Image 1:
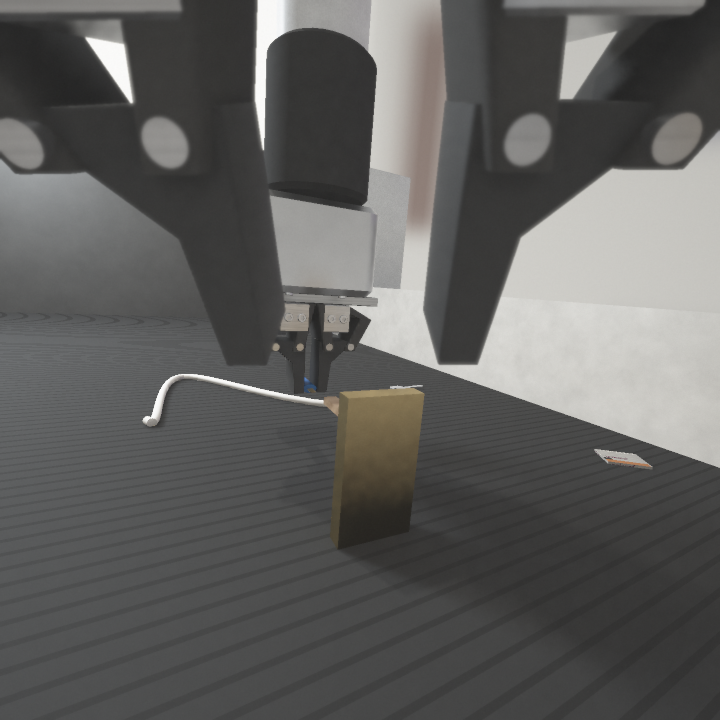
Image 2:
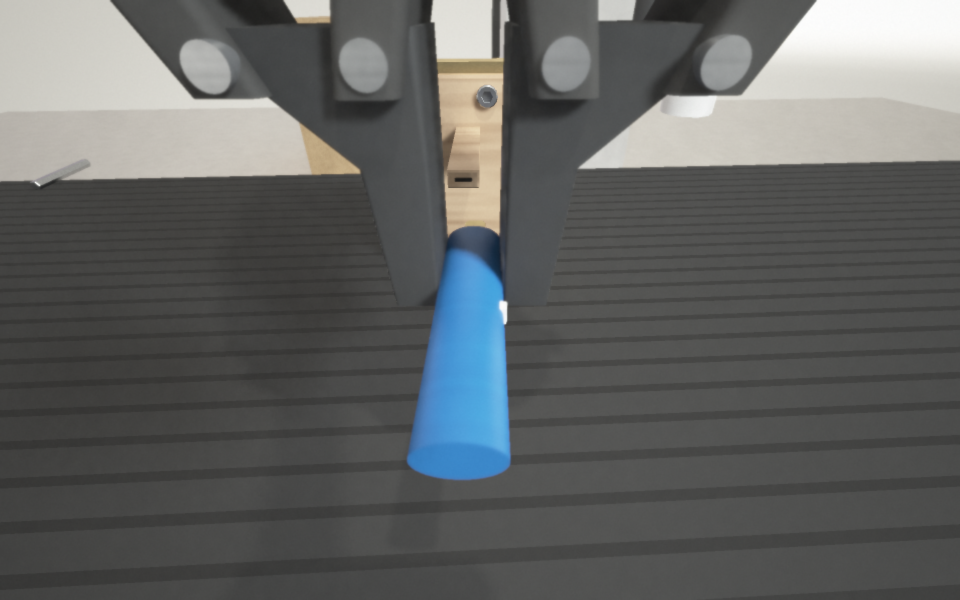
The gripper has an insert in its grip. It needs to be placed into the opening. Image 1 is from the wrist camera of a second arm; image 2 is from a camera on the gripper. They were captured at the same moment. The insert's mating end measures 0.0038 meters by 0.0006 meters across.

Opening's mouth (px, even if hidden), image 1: (329, 399)
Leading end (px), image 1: (313, 392)
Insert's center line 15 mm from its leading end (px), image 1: (306, 385)
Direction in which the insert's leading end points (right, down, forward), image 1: [0.42, 0.20, -0.89]
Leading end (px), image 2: (475, 221)
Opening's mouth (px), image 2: (463, 179)
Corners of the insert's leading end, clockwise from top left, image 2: (468, 220), (482, 220), (482, 222), (468, 222)
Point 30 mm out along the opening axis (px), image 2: (456, 240)
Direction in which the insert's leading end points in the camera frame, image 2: [0.02, -0.58, 0.81]
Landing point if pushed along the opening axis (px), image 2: (476, 184)
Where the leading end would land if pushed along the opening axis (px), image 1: (324, 401)
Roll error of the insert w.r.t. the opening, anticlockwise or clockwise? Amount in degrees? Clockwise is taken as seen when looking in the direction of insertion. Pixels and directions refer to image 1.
0°
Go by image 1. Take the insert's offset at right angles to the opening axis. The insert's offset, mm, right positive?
-3.1 mm
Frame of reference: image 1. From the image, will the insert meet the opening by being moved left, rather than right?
No
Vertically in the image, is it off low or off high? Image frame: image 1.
Low
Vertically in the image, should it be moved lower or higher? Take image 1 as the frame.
Higher
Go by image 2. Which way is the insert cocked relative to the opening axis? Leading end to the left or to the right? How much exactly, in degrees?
Right, 1°
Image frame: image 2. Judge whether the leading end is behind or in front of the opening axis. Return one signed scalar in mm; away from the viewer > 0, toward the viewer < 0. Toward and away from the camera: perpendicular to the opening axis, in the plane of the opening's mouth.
0.8
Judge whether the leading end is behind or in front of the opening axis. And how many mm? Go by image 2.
Behind, 0.8 mm
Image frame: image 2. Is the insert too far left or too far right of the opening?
right
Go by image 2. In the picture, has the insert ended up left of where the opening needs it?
No
